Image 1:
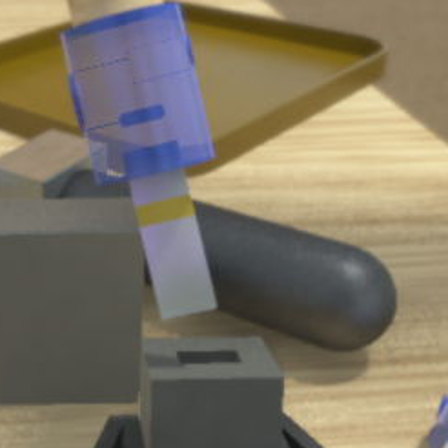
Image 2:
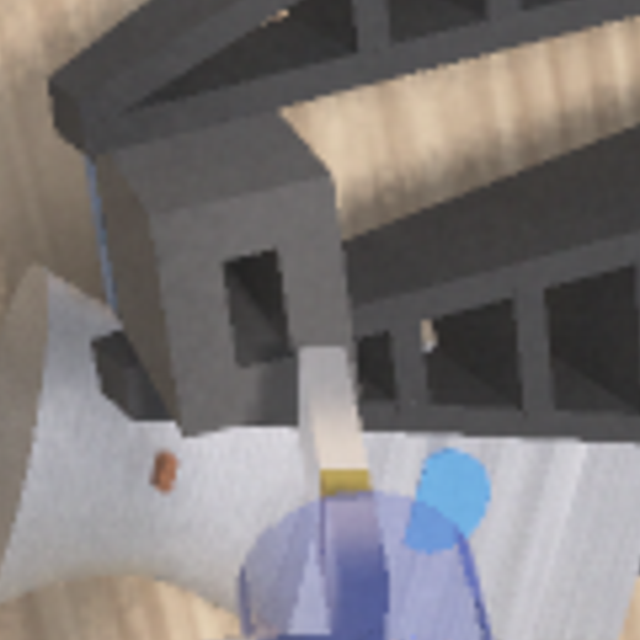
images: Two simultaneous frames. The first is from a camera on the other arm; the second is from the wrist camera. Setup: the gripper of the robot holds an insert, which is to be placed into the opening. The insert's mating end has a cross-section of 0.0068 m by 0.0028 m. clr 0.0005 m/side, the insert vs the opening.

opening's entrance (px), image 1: x=208, y=357
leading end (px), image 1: x=188, y=311
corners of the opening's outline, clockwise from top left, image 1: x=175, y=351, x=236, y=350, x=242, y=362, x=180, y=363
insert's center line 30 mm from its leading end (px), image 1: x=131, y=72
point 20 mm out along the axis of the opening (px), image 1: x=212, y=203
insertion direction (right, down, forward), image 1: [0.03, 0.97, 0.24]
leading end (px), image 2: x=319, y=387
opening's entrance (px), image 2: x=257, y=309
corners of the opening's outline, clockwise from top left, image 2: x=221, y=261, x=278, y=248, x=292, y=356, x=237, y=369
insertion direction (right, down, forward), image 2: [-0.16, -0.41, 0.90]
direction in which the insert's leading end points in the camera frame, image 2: [0.00, -0.63, 0.78]
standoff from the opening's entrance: 6.8 mm
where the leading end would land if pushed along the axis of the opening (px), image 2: x=289, y=343
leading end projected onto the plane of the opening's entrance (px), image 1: x=187, y=363
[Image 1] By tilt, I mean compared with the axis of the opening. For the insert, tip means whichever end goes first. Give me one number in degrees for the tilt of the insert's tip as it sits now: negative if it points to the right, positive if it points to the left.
-14°
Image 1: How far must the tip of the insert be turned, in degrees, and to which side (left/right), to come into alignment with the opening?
14 degrees, left
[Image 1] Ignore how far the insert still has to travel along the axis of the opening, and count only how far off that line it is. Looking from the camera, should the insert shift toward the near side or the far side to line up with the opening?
Far side
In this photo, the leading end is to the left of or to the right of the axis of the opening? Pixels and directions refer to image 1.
left
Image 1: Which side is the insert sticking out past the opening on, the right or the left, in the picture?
left
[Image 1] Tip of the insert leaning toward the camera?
Yes
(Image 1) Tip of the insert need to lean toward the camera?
No
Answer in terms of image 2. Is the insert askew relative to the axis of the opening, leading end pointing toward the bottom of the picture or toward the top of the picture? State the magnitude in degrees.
up, 14°
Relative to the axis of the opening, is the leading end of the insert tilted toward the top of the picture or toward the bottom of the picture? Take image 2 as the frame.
up
